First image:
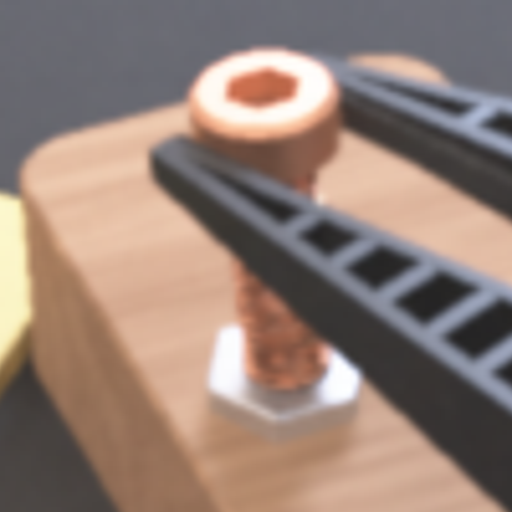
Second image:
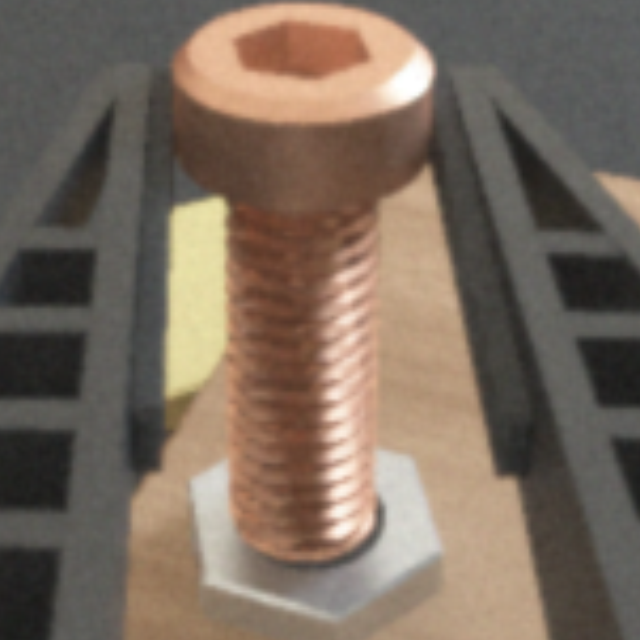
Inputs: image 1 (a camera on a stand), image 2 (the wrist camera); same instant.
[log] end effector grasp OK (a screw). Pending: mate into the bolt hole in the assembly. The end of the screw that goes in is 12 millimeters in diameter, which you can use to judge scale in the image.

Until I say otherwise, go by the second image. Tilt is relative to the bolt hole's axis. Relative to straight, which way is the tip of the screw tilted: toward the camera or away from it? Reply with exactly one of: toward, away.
toward
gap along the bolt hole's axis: 0.7 mm

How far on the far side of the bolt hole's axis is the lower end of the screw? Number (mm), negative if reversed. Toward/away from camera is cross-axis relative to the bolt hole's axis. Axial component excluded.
-0.8
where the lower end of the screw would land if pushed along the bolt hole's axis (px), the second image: [301, 521]
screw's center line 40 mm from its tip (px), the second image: [301, 77]
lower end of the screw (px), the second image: [301, 515]

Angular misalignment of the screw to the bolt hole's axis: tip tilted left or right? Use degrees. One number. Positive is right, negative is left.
-1

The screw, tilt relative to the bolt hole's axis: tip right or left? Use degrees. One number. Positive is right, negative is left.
-1
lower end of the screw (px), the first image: [286, 364]
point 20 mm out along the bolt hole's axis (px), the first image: [283, 243]
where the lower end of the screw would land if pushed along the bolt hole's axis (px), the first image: [286, 368]
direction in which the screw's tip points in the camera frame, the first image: [0.04, 0.77, 0.64]

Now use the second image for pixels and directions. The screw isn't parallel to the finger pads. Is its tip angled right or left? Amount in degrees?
right, 1°
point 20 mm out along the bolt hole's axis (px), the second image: [306, 324]
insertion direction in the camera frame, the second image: [0.07, 0.87, 0.49]
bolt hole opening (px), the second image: [310, 514]
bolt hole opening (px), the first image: [286, 362]
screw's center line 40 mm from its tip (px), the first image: [263, 104]
